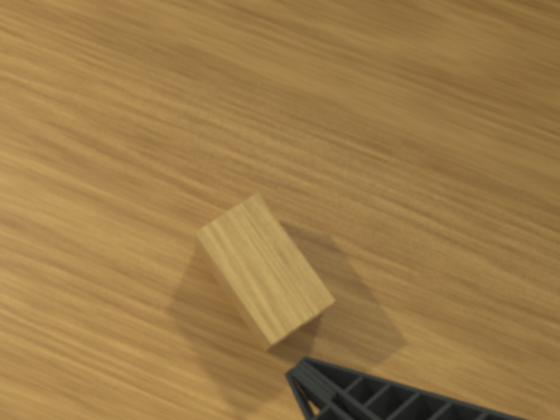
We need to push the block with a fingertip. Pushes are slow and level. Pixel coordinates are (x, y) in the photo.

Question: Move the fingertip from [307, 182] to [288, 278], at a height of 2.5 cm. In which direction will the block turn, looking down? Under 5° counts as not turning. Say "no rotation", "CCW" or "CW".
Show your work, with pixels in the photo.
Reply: In the photo, it goes mostly down.
The center of mass is at [261, 273].
The push's line passes right of the center of mass.
Pushing down, right of the center of mass, turns it clockwise.
Answer: CW
